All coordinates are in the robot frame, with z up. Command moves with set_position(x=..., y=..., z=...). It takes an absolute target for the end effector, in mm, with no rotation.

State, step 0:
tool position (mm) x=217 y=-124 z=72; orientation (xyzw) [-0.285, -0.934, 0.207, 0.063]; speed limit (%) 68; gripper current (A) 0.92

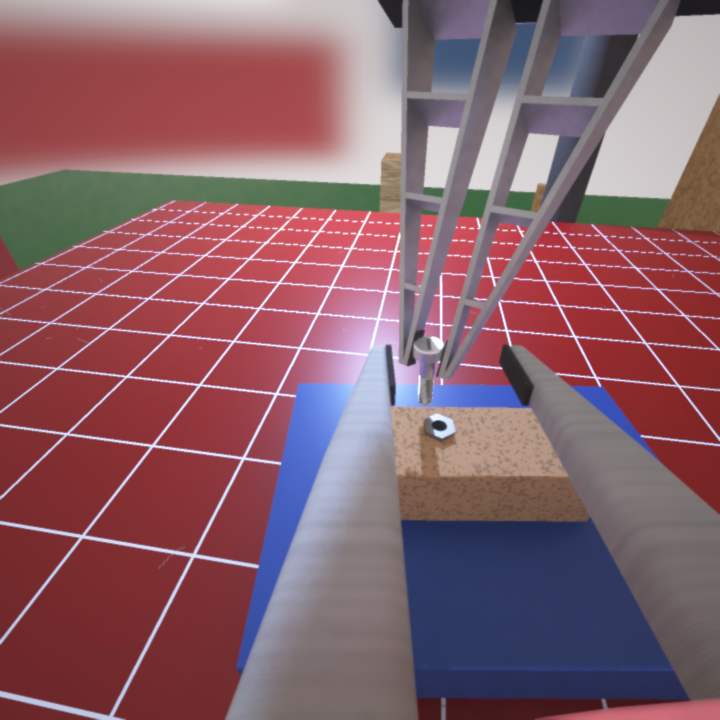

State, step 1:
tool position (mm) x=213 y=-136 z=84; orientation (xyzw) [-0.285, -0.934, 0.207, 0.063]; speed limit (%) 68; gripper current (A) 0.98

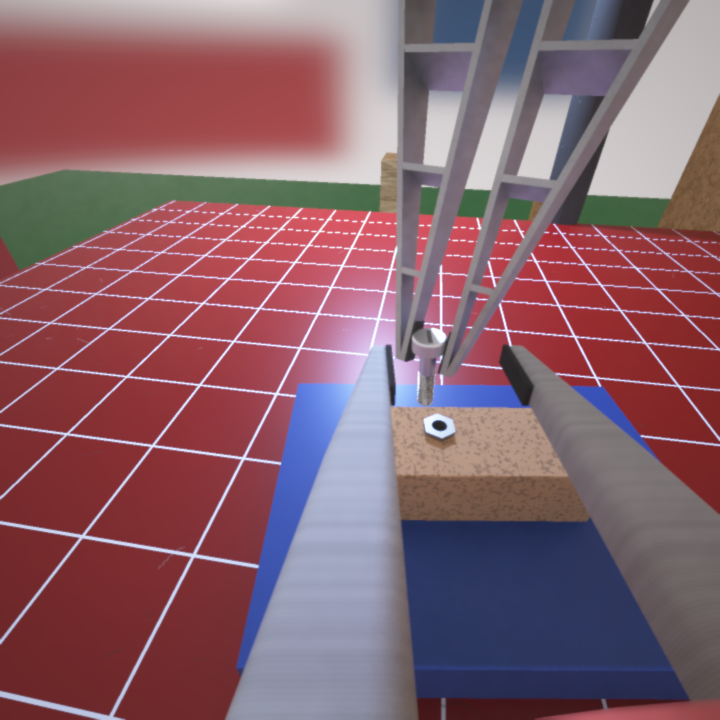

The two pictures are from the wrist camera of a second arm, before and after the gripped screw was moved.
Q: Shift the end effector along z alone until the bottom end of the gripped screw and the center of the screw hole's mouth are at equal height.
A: set_position(x=213, y=-136, z=68)
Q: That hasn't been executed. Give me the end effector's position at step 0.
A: x=217 y=-124 z=72
